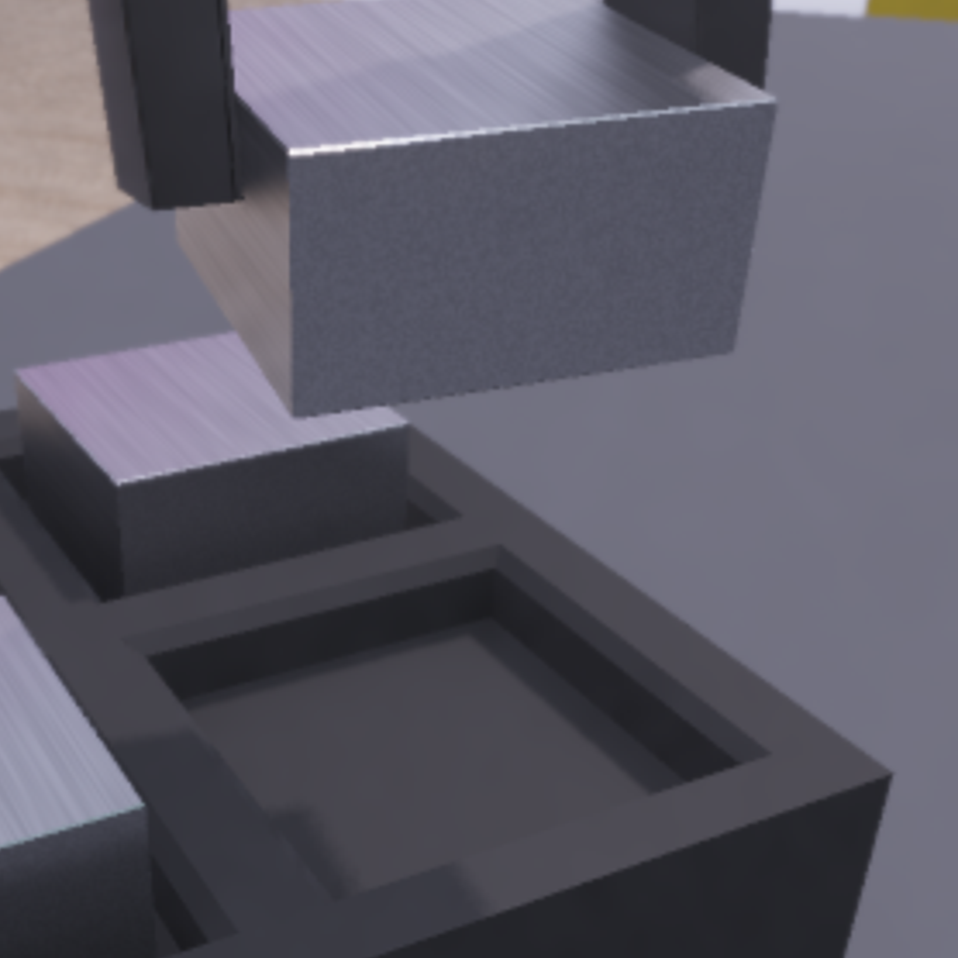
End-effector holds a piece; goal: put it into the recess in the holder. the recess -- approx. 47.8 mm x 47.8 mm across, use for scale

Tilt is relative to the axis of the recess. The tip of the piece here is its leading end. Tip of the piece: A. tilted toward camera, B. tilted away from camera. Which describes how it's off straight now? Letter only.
B

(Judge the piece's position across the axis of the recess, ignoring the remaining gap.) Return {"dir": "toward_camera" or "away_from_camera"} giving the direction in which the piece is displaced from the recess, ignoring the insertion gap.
{"dir": "away_from_camera"}

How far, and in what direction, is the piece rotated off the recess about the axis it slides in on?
9 degrees clockwise

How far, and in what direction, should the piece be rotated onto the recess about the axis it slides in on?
9 degrees counterclockwise

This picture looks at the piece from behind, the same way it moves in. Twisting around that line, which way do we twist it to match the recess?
Counterclockwise.

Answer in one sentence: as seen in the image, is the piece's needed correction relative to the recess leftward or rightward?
Its needed correction is rightward.

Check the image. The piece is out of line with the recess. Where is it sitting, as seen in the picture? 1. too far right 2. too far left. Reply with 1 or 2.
2
